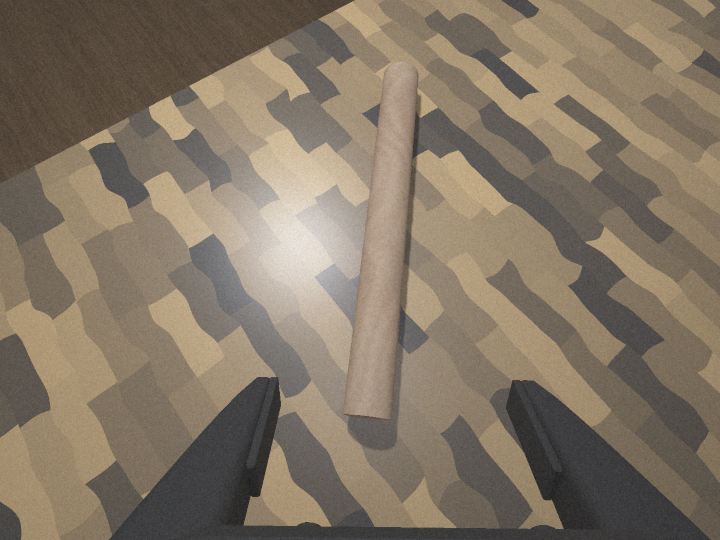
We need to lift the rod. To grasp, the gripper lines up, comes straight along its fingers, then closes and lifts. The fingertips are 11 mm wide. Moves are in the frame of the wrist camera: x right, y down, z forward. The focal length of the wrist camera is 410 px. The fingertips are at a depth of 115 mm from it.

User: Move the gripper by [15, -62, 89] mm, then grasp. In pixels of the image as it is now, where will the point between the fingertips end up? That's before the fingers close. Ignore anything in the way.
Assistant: [410, 214]

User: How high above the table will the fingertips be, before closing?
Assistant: 21 mm

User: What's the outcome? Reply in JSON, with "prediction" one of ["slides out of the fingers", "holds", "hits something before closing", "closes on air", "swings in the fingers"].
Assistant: {"prediction": "slides out of the fingers"}
